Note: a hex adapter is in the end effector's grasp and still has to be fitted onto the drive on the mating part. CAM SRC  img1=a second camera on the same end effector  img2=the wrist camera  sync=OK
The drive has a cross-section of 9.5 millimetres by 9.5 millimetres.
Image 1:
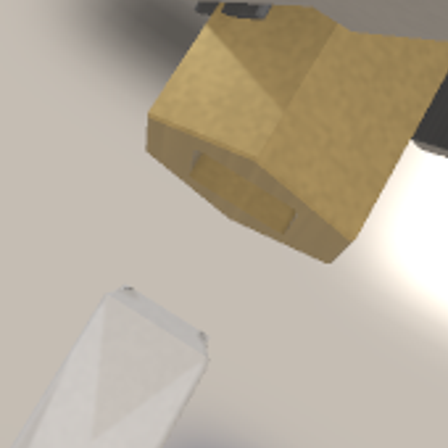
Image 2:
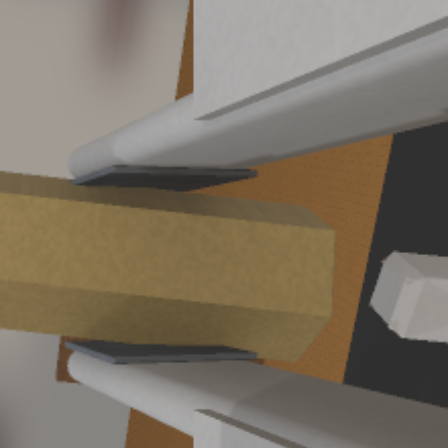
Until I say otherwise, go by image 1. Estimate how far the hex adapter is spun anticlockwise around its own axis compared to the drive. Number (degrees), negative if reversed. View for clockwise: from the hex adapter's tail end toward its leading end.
2
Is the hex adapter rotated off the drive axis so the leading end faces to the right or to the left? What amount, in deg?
Left, 1 degree
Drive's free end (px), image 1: [167, 315]
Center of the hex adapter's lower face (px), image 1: [240, 193]
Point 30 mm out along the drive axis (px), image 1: [337, 25]
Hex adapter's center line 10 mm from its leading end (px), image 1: [297, 98]
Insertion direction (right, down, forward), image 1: [-0.52, 0.78, -0.35]
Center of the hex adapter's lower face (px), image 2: [302, 282]
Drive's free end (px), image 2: [386, 292]
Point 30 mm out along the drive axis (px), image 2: [174, 270]
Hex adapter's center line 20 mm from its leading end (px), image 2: [161, 266]
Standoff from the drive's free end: 11.9 mm
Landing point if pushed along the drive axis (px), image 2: [386, 291]
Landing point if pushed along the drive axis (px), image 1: [168, 316]
